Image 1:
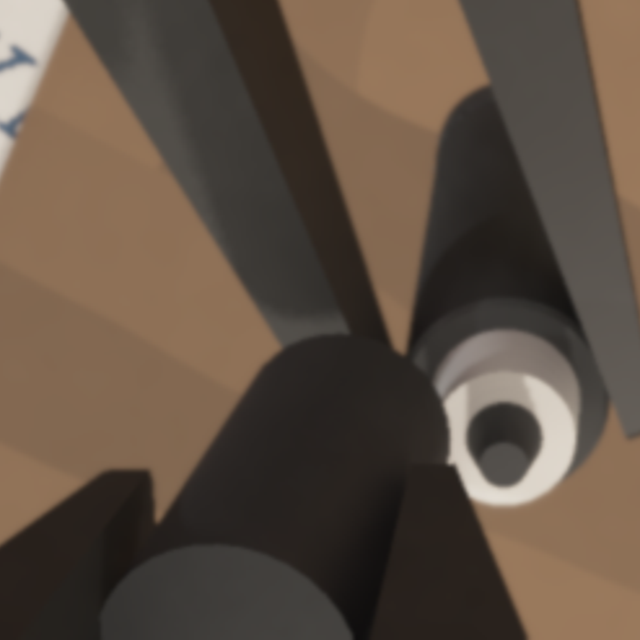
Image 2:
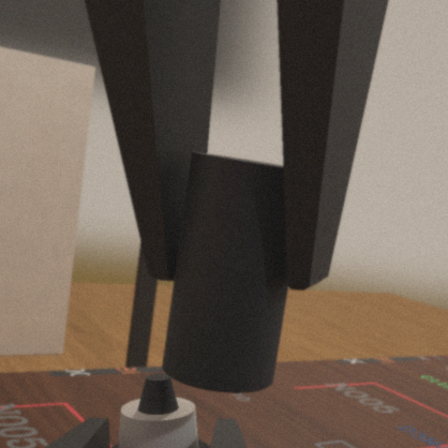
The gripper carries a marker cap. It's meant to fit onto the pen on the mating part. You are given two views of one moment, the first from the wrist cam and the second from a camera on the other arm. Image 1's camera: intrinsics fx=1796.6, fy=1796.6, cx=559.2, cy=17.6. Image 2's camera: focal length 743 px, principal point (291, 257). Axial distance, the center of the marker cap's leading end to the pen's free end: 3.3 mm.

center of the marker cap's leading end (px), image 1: (346, 432)
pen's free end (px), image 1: (503, 465)
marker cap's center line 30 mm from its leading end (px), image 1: (248, 625)
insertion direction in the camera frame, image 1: [-0.02, -0.19, 0.98]
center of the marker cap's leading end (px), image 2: (217, 374)
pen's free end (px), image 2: (158, 376)
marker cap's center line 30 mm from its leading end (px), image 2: (245, 194)
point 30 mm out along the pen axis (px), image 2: (157, 207)
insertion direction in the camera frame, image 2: [-0.02, 0.99, 0.13]
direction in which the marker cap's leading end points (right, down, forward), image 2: [-0.16, 0.98, 0.14]
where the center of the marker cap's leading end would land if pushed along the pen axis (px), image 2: (217, 393)
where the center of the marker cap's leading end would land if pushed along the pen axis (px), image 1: (349, 416)
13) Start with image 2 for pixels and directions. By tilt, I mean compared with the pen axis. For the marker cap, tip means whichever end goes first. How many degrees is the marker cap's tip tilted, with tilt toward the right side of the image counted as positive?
-8°
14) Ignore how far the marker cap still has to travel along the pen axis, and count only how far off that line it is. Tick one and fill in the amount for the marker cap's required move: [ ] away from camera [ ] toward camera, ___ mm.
Away from camera, 10.2 mm
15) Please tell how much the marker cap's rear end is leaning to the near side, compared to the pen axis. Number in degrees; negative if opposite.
1
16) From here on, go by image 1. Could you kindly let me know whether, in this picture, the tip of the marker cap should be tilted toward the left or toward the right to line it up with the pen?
The tip should be tilted toward the left.
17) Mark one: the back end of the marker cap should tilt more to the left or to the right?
right
